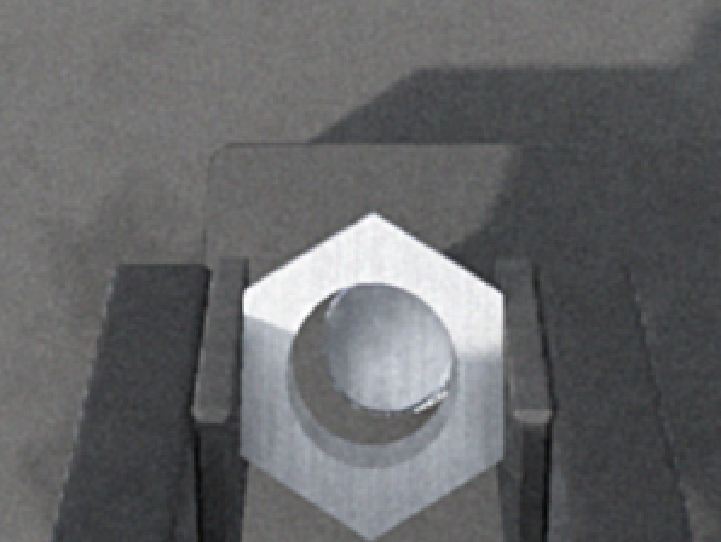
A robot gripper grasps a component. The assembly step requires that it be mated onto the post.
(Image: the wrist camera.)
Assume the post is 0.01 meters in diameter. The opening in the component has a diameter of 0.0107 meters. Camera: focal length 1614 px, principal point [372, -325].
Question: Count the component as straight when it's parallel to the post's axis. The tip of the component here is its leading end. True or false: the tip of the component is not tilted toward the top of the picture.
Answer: False

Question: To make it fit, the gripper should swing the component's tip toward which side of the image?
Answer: Right

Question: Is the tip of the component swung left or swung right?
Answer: It's swung left.

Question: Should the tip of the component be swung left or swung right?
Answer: It should be swung right.

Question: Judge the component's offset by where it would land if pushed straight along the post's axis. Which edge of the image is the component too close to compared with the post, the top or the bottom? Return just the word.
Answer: bottom

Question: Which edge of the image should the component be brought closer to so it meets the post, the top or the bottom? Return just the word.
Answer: top

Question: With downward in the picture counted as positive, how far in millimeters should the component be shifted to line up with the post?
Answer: -1.1 mm
